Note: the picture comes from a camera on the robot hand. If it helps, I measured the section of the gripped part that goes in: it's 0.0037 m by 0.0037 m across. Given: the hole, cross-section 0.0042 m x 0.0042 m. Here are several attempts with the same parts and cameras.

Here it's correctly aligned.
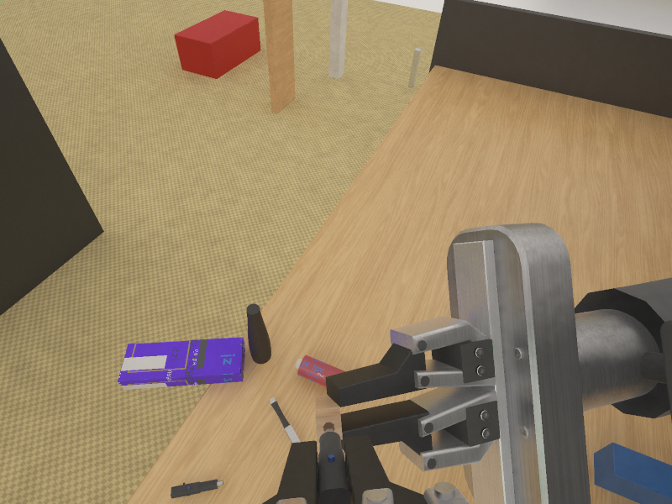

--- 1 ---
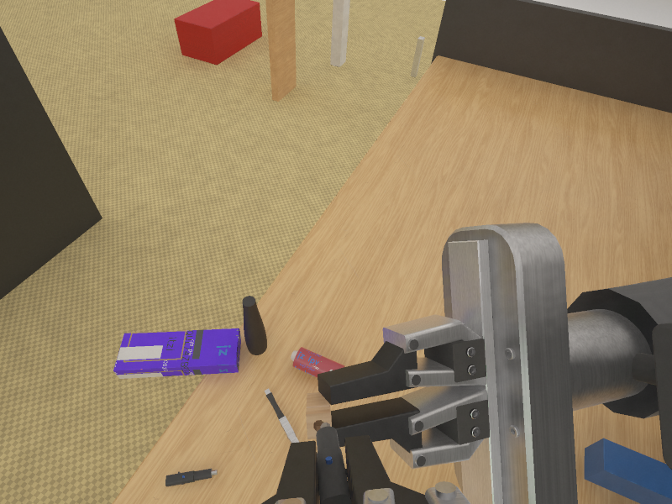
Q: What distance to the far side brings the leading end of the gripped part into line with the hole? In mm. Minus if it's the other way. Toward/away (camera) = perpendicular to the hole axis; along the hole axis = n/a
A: 2
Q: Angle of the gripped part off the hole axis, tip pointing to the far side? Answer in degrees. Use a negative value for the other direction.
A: -4.3
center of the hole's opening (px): x=319, y=425
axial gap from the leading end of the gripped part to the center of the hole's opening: 6 mm

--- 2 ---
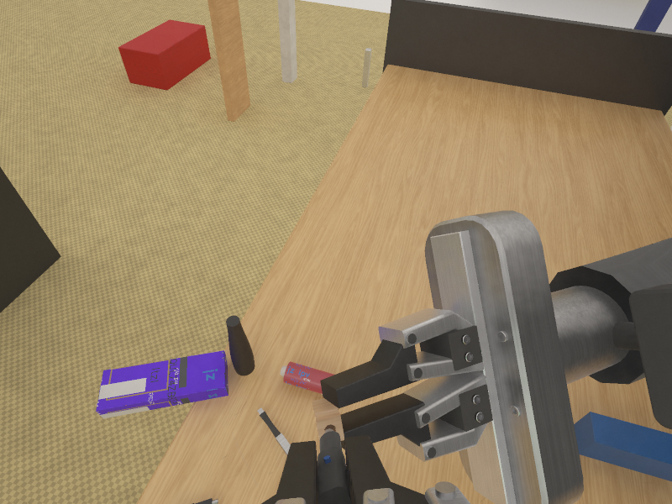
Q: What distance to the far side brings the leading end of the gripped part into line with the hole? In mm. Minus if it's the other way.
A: 1
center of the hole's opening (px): x=330, y=430
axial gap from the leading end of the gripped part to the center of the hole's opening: 5 mm
